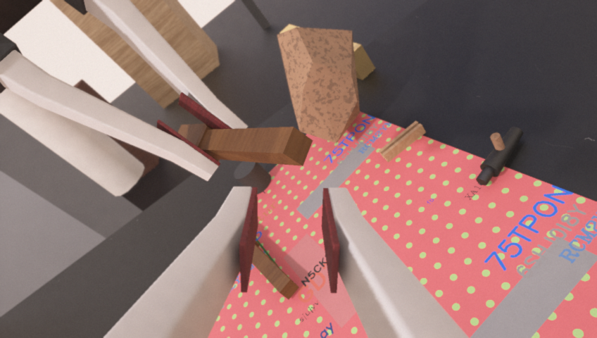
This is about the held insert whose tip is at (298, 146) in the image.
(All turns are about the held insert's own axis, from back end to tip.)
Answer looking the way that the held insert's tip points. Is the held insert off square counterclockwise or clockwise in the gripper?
clockwise

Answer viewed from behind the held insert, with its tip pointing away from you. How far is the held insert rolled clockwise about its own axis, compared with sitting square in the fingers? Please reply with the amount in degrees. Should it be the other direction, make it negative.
14

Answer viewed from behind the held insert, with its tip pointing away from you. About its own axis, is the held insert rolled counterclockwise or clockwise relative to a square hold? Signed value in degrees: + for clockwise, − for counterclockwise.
14
